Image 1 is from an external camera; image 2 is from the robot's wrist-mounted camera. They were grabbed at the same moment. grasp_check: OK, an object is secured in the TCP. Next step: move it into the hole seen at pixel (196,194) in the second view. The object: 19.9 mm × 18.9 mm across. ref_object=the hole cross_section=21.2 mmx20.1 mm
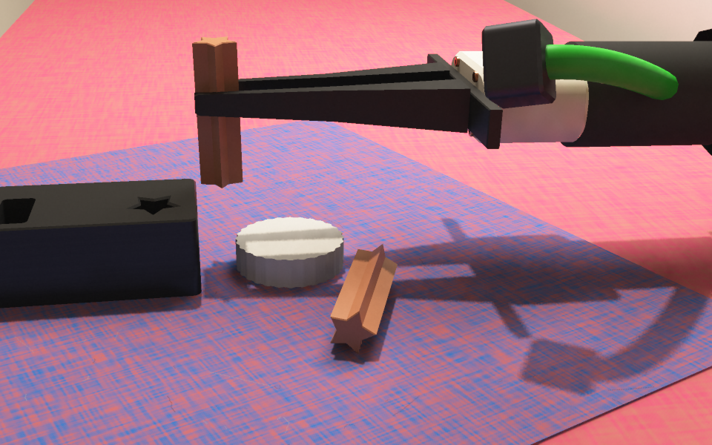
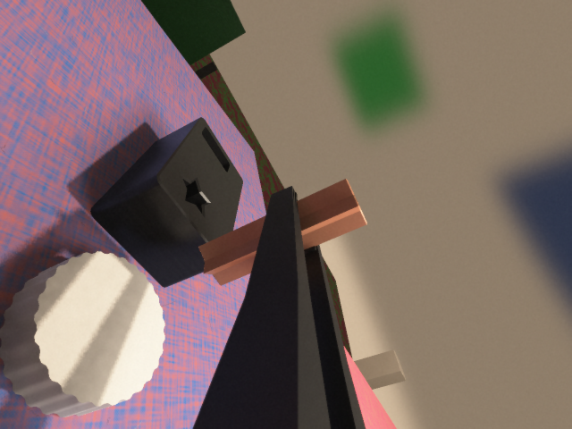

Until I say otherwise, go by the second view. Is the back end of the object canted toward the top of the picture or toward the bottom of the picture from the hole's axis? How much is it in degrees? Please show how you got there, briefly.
Tip at (211,263)
50 mm back along its center line: (314,218)
If it were straight, that would be at (315,221)
The difference has a component of 3.0 px toward the top of the picture
At about 2.45 px/mm, that's 3.0 / 2.45 = 1.2 mm
Its back end leans asin(1.2 / 50) = 1° that way, so its tip points toward the bottom of the picture
=> Up, 1°

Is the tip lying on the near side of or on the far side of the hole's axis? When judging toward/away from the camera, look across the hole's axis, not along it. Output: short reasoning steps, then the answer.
The second view: tip at (211,263), hole at (196,194)
The first view: tip at (221,181), hole at (153,204)
Let g be the gap along the axis, d the offset away from the second view's camera, and s the offset downward in the second view
s ≈ 32.5 mm
In the second view it looks -8.0 mm out along the axis: 0.9 g + 0.43 d - 0.05 s = -8.0
In the first view it looks 32.8 mm across the axis (right is positive): -0.88 d + 0.48 s = 32.8
Solving: g = 2.3 mm, d = -19.5 mm
=> Near side

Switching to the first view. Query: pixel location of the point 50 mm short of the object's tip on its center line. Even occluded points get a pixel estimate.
(216,80)

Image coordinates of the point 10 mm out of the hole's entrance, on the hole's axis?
(152,183)

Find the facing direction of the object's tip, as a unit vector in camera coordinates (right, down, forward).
[-0.01, 0.91, 0.41]

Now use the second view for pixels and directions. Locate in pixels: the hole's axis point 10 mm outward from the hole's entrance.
(213,186)

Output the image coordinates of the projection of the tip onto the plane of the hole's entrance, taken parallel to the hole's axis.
(207,265)

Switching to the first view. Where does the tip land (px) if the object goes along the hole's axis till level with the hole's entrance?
(222,185)
